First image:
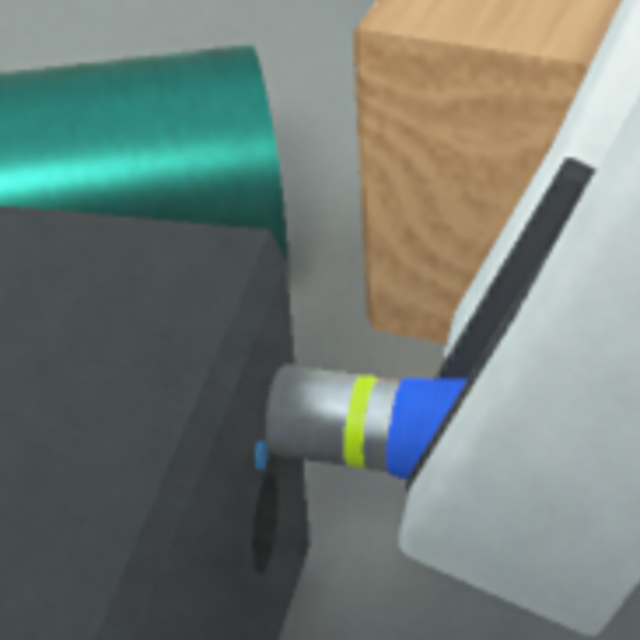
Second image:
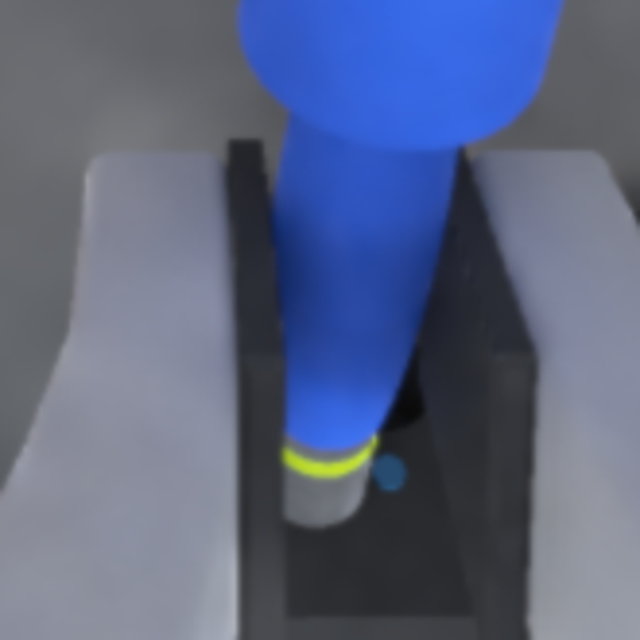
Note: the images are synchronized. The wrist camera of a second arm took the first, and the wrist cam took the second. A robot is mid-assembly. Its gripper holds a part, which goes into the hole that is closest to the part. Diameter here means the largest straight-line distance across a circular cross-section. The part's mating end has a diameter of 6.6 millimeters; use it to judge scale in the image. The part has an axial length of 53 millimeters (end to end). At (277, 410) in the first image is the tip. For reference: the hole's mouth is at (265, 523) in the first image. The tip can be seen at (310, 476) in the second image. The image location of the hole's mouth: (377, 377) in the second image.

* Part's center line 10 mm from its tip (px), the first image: (411, 429)
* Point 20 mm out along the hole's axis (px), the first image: (535, 553)
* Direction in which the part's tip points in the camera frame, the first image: [-0.98, -0.15, 0.13]
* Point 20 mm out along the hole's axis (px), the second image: (406, 182)
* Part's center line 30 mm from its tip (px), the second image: (368, 158)
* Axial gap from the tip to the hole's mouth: 0.03 cm
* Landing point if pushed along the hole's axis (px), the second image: (310, 479)
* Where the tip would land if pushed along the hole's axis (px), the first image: (274, 409)
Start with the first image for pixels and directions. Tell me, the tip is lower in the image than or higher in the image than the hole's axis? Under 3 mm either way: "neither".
Higher
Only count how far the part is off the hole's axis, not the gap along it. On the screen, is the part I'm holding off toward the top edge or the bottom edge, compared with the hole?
top
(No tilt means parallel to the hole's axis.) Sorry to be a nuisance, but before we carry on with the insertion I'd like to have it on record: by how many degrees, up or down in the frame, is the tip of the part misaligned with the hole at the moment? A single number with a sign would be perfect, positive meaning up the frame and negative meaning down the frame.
+2°
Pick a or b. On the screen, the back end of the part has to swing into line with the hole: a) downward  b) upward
b
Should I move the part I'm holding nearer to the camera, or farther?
I should move it farther.
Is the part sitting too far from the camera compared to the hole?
No
